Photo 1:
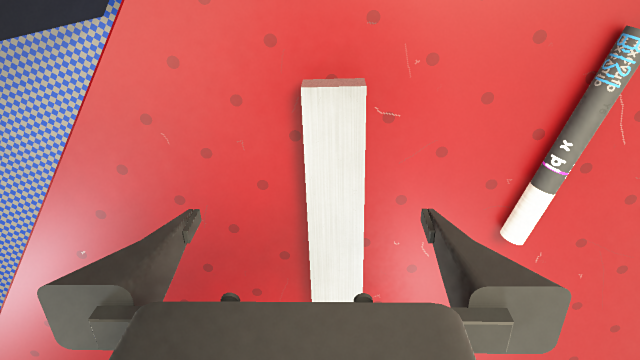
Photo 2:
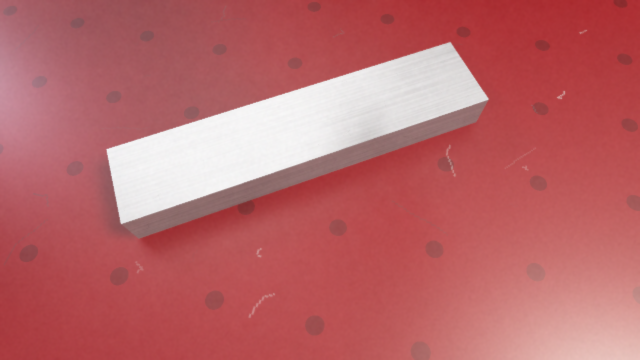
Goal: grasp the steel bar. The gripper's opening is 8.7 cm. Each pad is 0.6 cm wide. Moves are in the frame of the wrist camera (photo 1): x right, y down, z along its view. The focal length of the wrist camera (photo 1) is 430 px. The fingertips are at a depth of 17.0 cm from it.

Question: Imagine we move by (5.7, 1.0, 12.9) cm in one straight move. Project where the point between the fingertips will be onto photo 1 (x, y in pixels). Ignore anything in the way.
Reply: (395, 214)

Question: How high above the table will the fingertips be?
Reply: -0.4 cm

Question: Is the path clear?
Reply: No
